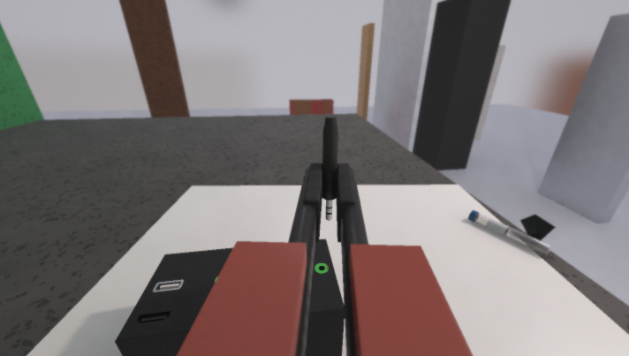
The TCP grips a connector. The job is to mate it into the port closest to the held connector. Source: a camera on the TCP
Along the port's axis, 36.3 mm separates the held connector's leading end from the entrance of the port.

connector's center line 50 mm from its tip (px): (330, 127)
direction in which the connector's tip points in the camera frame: [-0.01, 0.90, 0.43]
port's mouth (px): (321, 268)
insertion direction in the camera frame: [-0.01, 0.90, 0.43]
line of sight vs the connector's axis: 56 deg
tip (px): (328, 219)
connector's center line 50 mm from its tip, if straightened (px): (330, 127)
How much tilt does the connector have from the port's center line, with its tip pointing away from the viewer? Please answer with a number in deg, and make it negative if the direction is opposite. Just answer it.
0
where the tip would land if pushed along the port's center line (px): (327, 269)
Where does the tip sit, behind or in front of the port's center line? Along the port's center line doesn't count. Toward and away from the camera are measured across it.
in front
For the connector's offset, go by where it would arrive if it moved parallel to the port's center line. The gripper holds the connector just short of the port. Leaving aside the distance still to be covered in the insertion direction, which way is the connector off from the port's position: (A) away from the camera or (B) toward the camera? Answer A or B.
B
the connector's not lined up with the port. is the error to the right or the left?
to the right
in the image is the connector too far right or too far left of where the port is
too far right
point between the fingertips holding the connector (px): (329, 180)
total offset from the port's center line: 3.9 mm
